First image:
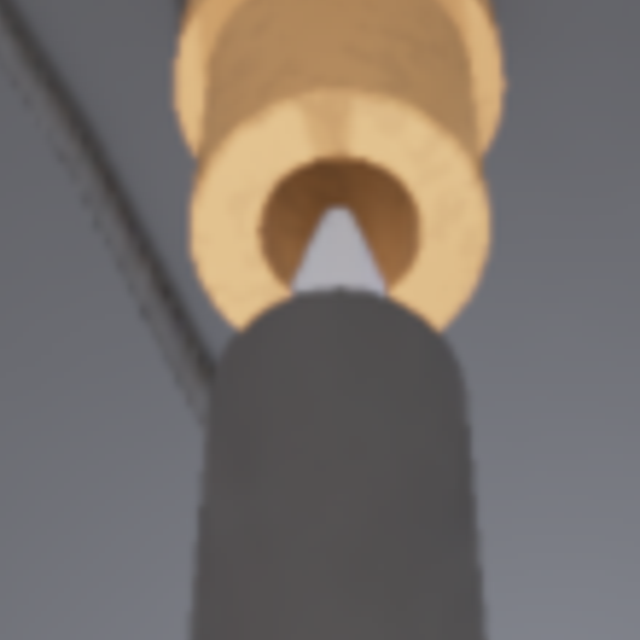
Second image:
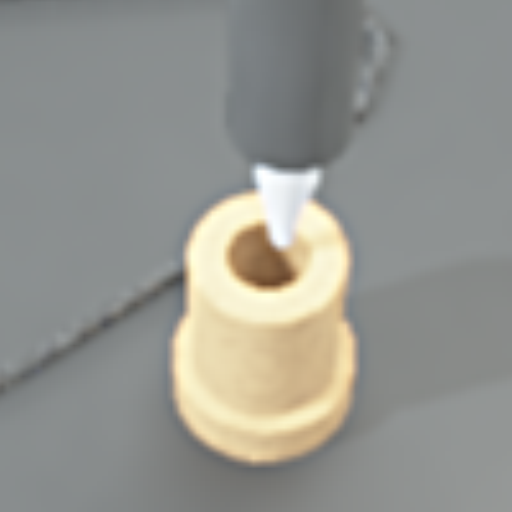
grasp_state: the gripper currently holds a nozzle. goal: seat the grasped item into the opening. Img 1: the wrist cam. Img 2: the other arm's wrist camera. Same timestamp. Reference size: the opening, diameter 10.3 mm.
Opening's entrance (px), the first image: (340, 231)
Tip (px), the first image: (338, 223)
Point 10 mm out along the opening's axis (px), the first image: (340, 309)
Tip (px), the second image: (283, 239)
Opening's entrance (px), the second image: (268, 255)
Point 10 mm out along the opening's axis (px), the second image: (270, 205)
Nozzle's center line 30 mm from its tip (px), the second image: (293, 75)
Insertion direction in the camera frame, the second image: [0.06, 0.51, 0.86]
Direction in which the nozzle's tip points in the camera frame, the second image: [0.05, 0.51, 0.86]
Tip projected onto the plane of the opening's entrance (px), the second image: (282, 252)
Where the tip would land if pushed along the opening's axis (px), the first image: (338, 205)
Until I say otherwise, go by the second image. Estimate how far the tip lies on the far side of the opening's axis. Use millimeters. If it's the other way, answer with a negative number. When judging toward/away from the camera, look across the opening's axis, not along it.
0.6
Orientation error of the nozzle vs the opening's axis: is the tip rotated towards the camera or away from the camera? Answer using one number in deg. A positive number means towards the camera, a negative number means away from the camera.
0
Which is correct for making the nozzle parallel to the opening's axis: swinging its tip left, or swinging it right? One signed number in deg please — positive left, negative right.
0
